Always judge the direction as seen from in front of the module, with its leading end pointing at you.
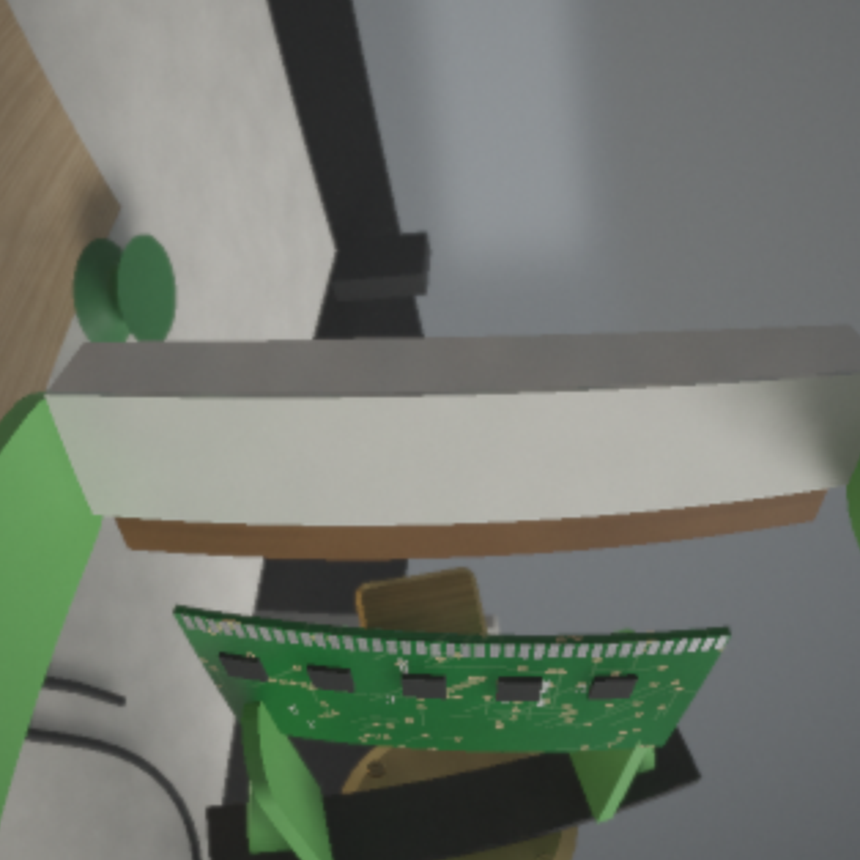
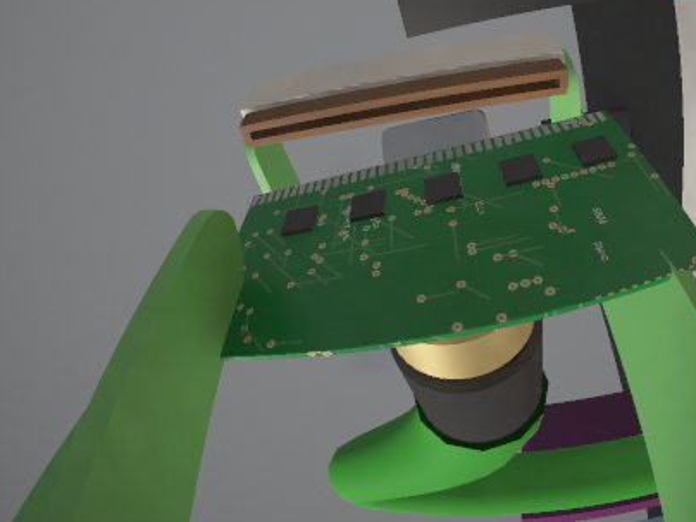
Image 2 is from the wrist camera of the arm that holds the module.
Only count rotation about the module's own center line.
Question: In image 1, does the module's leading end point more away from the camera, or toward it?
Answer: Toward
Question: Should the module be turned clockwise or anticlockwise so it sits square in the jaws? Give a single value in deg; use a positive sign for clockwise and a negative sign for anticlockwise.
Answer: -16
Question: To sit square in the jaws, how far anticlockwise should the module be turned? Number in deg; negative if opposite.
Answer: +16
